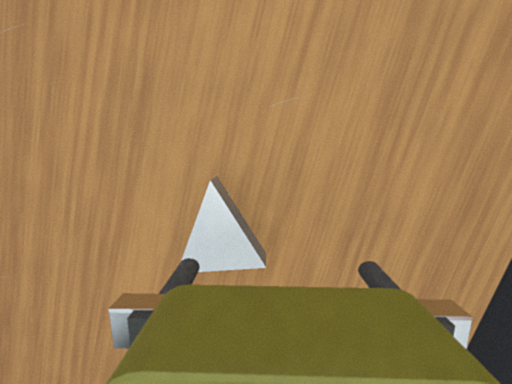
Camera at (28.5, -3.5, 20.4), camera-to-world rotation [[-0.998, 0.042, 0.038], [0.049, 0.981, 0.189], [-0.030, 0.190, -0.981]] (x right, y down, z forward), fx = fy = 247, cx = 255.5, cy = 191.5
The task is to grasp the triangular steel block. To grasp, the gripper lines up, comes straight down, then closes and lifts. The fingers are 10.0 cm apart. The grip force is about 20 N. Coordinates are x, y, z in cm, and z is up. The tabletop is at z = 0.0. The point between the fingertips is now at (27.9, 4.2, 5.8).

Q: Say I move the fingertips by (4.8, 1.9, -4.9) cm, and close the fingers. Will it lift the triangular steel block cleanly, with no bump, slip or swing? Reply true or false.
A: false

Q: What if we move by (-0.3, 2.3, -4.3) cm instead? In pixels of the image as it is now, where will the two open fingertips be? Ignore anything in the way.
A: (219, 266) and (340, 268)

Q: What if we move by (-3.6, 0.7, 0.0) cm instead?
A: (256, 274) and (414, 277)
